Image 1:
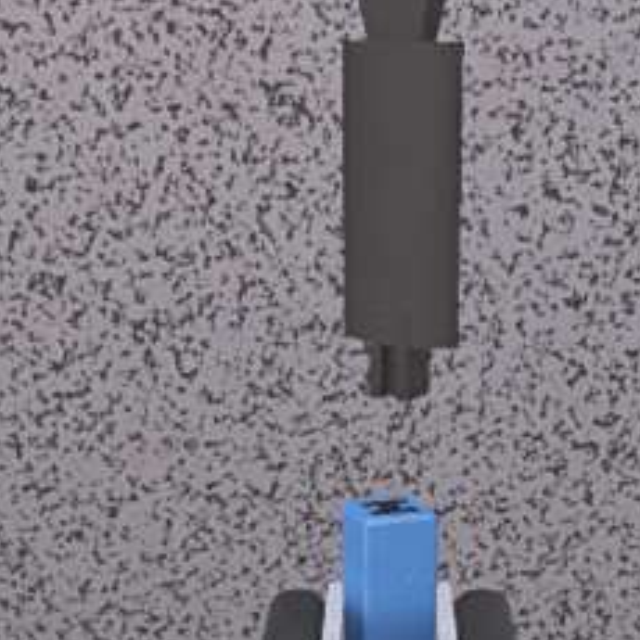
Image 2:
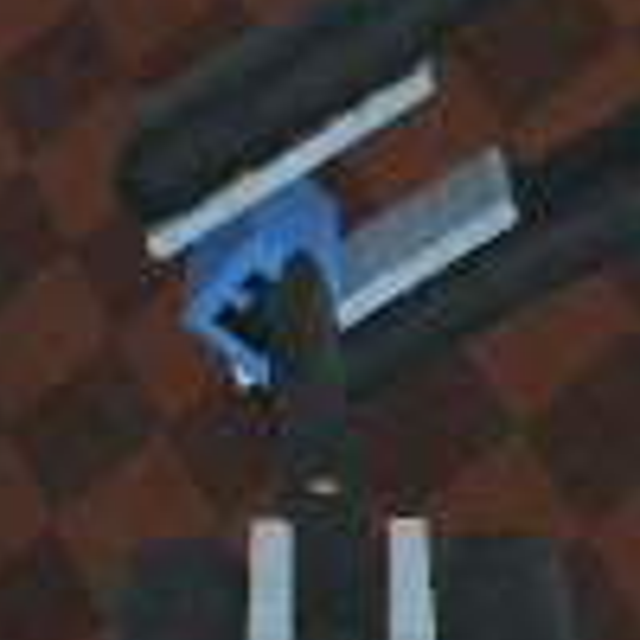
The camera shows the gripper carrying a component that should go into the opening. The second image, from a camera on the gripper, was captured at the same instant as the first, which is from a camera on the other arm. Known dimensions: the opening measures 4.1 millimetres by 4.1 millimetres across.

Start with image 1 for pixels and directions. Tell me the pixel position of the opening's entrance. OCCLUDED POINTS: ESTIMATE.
(389, 506)

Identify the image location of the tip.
(399, 395)

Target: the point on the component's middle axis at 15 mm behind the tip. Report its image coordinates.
(400, 210)

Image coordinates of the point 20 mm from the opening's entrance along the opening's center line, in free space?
(389, 274)

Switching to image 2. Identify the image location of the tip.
(300, 322)

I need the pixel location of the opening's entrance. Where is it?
(260, 314)

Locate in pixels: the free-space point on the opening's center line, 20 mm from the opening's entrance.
(254, 419)

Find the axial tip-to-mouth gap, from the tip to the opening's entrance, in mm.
10.5

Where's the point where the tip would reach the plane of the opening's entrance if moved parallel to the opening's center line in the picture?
(301, 272)

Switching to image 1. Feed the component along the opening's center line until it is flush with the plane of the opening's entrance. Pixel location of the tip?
(399, 518)

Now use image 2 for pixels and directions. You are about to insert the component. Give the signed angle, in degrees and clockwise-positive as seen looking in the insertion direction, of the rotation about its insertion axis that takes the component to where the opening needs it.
+40°

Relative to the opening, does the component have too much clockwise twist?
No.

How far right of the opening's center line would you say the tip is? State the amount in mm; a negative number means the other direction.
2.3

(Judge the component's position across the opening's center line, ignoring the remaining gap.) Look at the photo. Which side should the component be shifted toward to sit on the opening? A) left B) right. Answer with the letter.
A

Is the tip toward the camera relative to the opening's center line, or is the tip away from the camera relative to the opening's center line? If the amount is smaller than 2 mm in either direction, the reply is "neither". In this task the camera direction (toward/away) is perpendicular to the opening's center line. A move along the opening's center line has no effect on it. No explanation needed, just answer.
Toward

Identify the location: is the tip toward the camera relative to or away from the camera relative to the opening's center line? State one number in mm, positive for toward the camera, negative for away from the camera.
2.6

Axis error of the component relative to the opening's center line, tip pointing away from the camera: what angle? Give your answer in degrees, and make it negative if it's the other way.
1

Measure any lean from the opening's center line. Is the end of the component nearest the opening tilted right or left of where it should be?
left

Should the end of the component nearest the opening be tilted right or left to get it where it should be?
right
